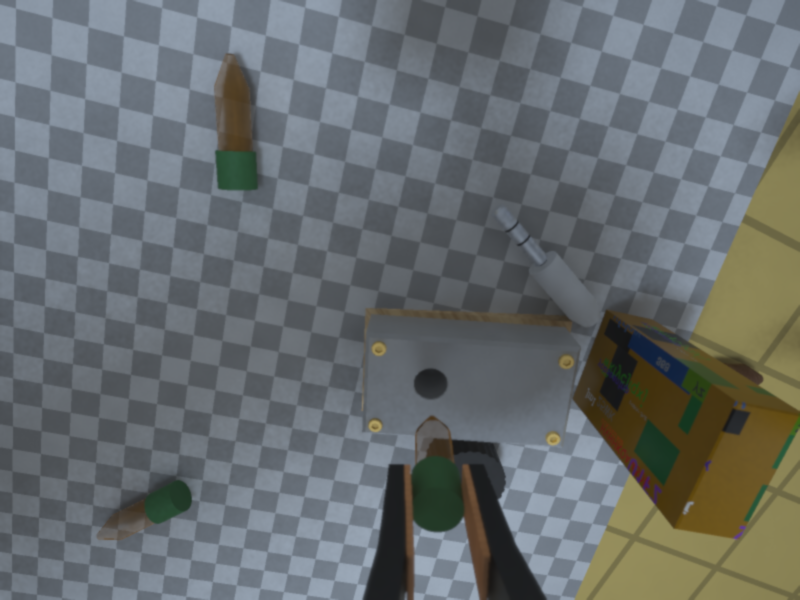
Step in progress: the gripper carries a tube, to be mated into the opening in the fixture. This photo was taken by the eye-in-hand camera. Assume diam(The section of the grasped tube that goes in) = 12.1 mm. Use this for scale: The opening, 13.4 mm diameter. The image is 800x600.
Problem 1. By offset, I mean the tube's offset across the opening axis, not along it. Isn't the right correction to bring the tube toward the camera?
Yes
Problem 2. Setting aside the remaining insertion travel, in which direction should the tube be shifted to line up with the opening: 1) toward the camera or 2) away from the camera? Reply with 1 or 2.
1
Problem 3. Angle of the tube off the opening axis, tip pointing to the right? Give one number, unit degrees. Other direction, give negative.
0
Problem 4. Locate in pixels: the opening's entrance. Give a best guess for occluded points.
(430, 384)
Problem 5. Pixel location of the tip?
(432, 419)
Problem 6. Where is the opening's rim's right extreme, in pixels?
(447, 383)
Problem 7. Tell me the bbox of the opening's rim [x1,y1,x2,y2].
[413, 368, 447, 399]
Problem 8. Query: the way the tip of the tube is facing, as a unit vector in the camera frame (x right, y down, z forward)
[0.04, -0.28, 0.96]
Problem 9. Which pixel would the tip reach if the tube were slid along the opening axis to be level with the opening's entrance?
(430, 393)
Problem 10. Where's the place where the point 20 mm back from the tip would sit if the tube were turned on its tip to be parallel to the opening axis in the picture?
(433, 452)
